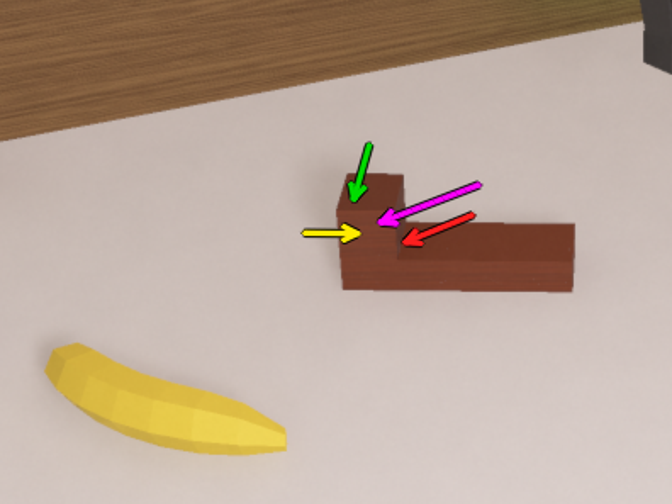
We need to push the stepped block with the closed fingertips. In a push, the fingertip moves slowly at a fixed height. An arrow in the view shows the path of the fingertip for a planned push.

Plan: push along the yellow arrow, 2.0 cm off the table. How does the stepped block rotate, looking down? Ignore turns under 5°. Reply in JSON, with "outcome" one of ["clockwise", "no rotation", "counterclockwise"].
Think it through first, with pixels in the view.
The push goes from (304, 232) to (357, 233).
In the view, it goes mostly right.
The center of mass is at (435, 245). Projected to the push's height, it's at (435, 234).
The push's line passes through the center of mass.
Pushing right, through the center of mass, slides it with almost no turn.
Answer: {"outcome": "no rotation"}
